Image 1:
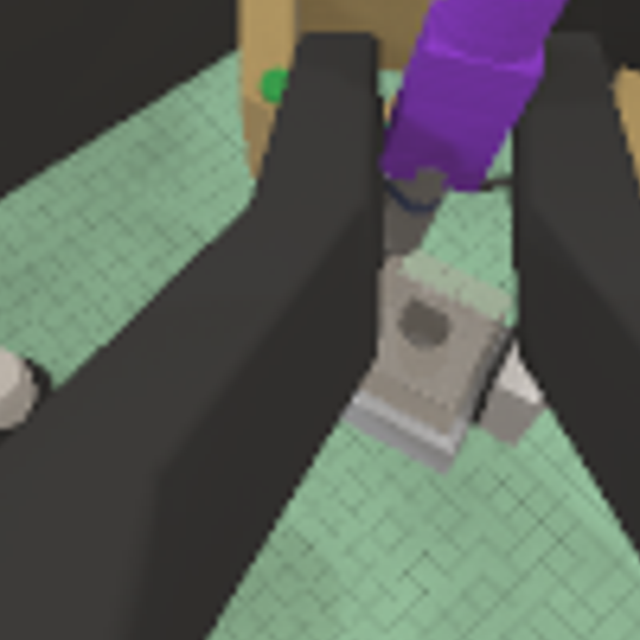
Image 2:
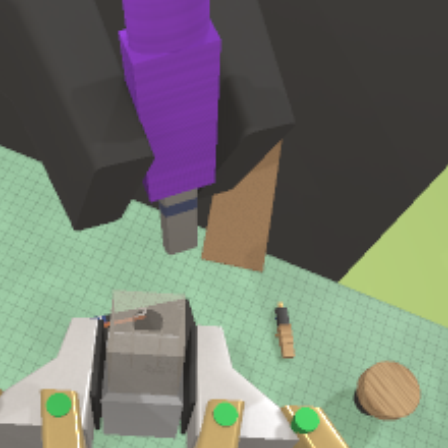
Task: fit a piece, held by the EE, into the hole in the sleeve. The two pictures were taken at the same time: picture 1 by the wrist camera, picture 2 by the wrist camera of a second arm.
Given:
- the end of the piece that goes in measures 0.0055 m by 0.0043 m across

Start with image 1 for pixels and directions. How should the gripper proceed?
Tilt the piece's rear end 10° to the left and 5° toward the bottom of the picture, pivoting on its leading end. Roll it 20° clockwise, as seen from its rear end. Shift the piece 3 mm to the right and 3 mm toward the bottom of the picture. Then push it straight in.
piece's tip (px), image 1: (396, 231)
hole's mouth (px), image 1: (424, 321)
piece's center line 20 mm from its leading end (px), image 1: (439, 140)
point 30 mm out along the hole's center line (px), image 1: (431, 241)
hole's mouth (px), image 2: (147, 322)
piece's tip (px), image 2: (180, 244)
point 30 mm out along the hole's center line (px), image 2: (156, 212)
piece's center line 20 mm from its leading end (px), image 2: (175, 157)
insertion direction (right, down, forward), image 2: [-0.06, 0.55, 0.83]
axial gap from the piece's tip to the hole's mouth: 24 mm
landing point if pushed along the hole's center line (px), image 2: (168, 327)
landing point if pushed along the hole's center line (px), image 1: (396, 297)
